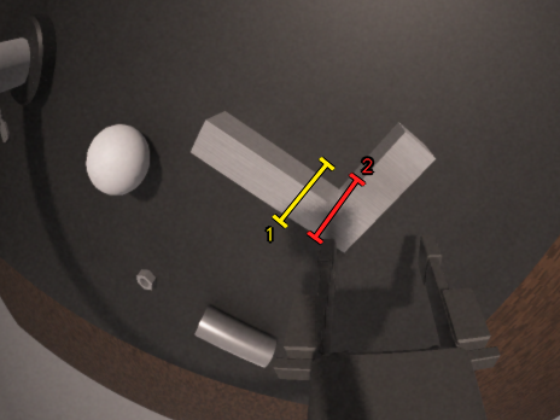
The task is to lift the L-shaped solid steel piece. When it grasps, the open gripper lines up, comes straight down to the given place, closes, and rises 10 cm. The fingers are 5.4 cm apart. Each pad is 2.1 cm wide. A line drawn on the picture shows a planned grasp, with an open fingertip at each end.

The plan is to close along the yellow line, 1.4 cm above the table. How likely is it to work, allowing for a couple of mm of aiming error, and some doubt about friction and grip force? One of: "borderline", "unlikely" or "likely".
likely
